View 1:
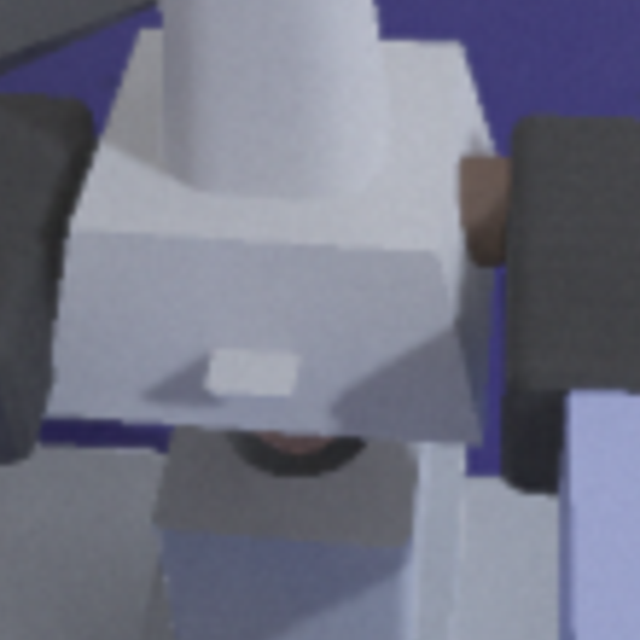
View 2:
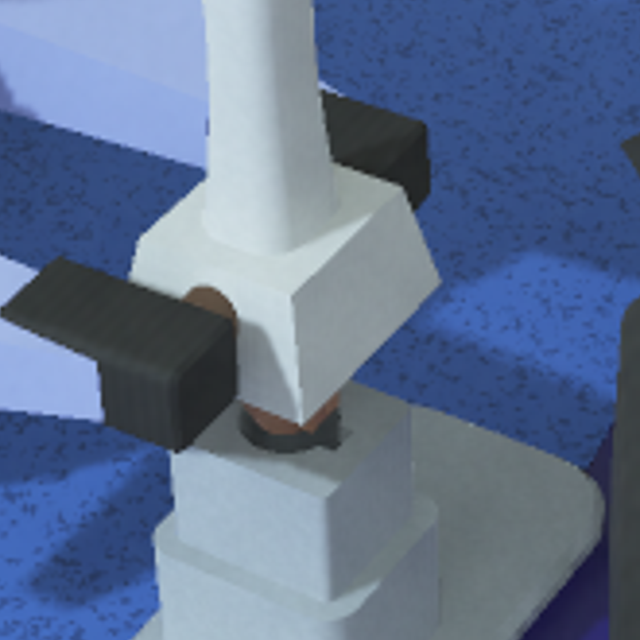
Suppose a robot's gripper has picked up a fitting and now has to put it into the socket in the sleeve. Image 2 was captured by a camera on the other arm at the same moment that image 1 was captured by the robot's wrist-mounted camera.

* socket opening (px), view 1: (300, 414)
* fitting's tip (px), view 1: (300, 418)
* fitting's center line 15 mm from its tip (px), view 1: (284, 220)
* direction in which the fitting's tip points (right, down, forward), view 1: [0.01, 0.76, 0.65]
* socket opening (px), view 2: (289, 419)
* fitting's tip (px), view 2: (285, 416)
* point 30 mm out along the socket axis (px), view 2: (270, 116)
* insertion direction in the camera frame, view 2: [0.04, 0.78, 0.62]
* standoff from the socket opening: 0.2 mm
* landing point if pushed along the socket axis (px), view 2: (285, 418)
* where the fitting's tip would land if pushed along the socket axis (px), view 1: (300, 420)
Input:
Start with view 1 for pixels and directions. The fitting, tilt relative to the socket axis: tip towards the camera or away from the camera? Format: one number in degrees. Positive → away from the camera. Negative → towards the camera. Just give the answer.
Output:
0
